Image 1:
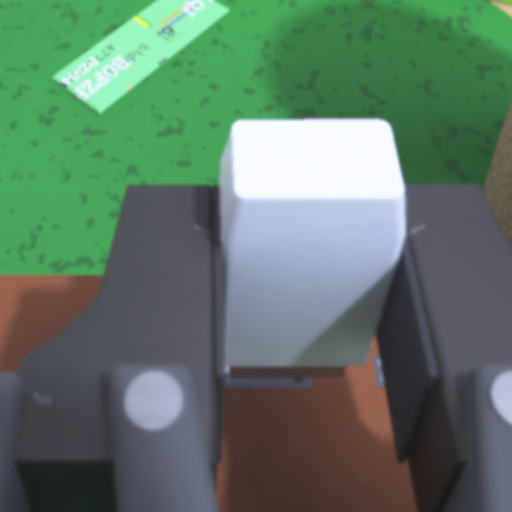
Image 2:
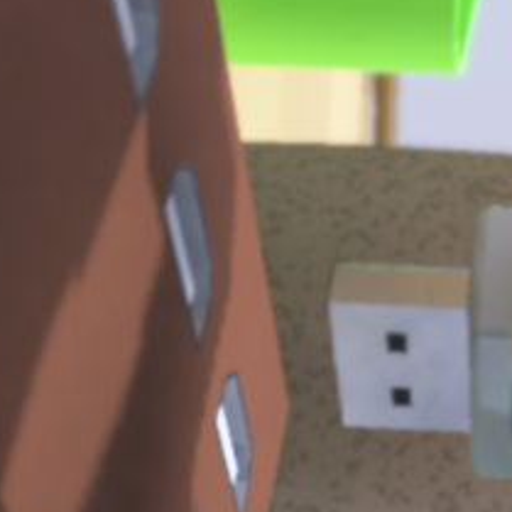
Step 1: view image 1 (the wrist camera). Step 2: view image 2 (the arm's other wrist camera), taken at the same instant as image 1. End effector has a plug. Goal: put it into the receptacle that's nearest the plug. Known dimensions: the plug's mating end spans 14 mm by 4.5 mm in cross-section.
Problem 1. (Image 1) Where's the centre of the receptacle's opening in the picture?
[254, 364]
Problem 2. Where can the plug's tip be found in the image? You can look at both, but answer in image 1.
[284, 360]
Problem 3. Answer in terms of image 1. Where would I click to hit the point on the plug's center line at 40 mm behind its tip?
[313, 166]
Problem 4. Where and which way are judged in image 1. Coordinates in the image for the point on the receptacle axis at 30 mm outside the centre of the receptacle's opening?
[265, 245]
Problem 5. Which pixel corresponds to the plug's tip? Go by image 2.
[338, 336]
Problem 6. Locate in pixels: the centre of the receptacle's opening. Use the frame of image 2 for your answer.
[191, 248]
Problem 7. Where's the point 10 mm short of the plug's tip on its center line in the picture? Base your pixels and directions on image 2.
[490, 344]
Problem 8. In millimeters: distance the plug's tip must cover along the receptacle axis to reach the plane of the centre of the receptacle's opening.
10.2 mm
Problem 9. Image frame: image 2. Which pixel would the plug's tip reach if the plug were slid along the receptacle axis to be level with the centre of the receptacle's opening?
[184, 329]
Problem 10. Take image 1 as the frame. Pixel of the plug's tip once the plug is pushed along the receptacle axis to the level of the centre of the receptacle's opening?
[279, 395]
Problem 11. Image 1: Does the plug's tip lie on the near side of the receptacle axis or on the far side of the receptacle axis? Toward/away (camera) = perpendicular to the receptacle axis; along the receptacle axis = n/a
Near side
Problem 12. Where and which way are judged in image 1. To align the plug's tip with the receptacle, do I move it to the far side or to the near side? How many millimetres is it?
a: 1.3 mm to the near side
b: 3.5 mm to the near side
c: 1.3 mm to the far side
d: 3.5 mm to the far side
d
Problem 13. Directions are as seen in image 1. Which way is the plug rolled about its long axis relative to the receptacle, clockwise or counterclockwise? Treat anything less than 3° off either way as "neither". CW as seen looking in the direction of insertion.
neither
